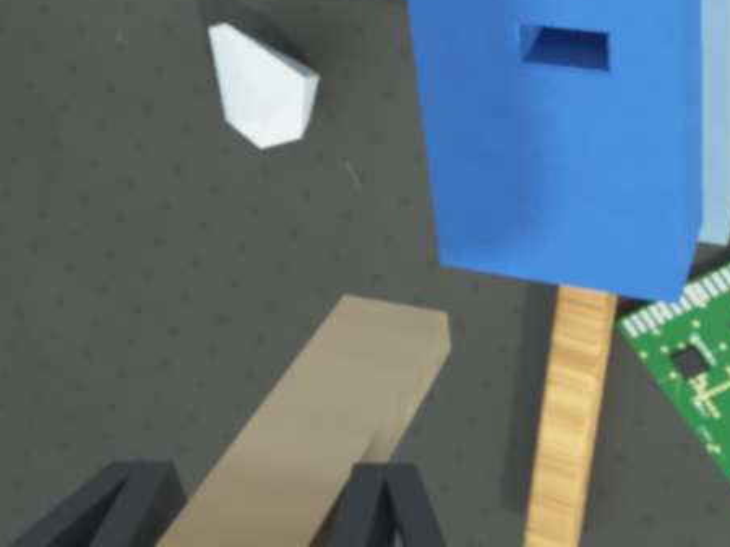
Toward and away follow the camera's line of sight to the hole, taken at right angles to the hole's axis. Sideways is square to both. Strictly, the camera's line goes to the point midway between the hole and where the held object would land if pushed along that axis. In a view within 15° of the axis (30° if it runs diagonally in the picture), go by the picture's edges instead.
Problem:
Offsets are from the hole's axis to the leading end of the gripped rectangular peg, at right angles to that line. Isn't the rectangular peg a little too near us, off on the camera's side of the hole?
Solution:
No
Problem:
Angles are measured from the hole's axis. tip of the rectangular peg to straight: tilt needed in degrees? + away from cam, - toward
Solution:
-3°
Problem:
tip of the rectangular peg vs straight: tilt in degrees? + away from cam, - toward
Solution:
+3°
